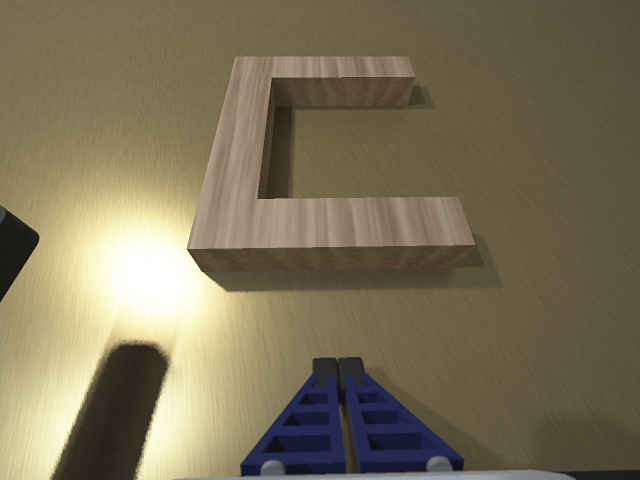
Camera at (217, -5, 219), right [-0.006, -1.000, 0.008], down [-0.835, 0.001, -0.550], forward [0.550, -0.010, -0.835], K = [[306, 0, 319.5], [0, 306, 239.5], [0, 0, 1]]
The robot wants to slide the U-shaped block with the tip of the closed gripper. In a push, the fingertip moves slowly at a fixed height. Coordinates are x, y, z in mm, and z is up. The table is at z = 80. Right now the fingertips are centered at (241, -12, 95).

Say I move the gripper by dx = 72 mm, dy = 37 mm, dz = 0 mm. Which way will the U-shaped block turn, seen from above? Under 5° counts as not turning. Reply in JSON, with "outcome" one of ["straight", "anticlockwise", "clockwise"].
{"outcome": "clockwise"}

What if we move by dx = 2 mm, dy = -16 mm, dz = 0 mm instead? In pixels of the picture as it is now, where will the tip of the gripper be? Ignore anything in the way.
(377, 361)

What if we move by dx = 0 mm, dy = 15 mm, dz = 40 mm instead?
(288, 336)

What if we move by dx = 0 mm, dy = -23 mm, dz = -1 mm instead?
(395, 366)

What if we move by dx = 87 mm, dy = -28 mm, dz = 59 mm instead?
(411, 89)

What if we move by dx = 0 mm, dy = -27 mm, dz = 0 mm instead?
(408, 366)
